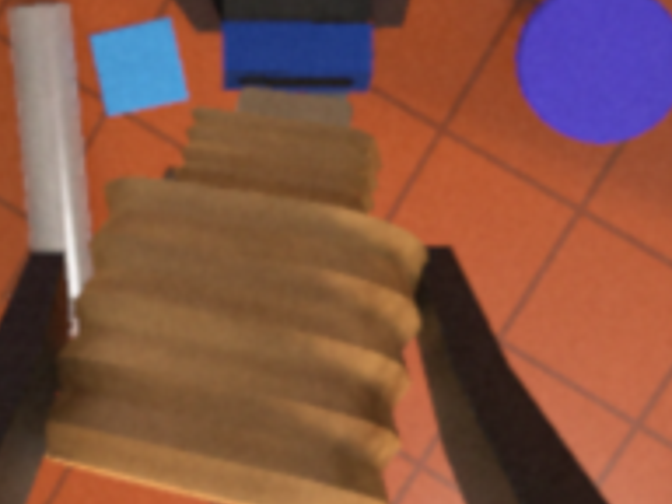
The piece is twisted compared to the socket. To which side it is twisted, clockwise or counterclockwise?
Counterclockwise

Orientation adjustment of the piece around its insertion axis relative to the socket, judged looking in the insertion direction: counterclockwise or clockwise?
clockwise

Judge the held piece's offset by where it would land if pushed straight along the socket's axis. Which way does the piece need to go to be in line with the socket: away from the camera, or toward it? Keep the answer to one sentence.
It needs to go away from the camera.

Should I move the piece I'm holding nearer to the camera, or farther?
I should move it farther.

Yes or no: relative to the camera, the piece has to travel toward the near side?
No

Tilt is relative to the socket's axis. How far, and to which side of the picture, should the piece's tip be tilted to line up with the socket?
12° to the left

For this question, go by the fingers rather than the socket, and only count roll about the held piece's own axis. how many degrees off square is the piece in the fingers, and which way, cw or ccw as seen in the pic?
12° ccw

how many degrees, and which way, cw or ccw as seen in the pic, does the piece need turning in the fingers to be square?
12° cw

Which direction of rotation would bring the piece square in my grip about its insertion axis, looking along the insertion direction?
Clockwise
